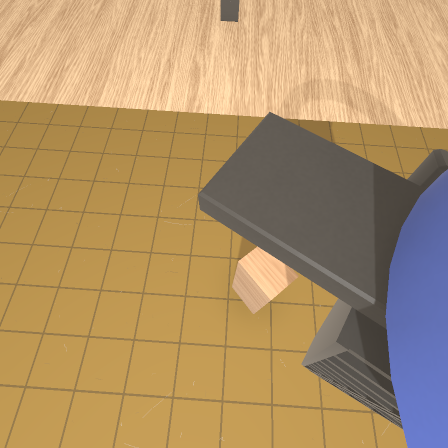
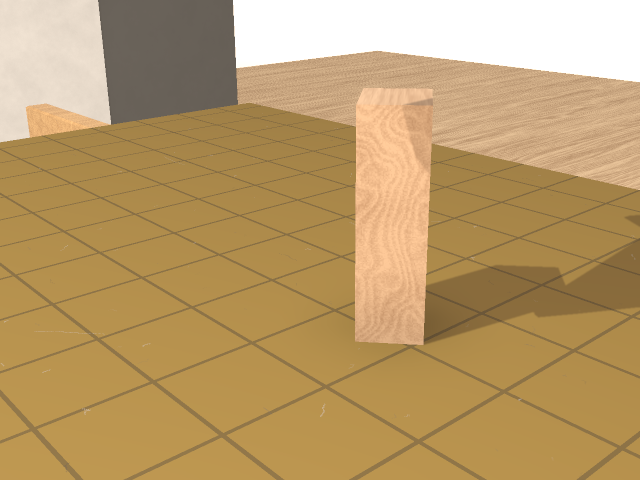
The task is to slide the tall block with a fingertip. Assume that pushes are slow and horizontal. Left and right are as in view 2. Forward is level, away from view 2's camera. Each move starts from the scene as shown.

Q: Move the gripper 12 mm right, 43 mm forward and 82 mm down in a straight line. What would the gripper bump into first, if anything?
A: The tall block

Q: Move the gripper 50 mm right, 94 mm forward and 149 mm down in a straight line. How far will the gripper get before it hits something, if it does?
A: About 61 mm
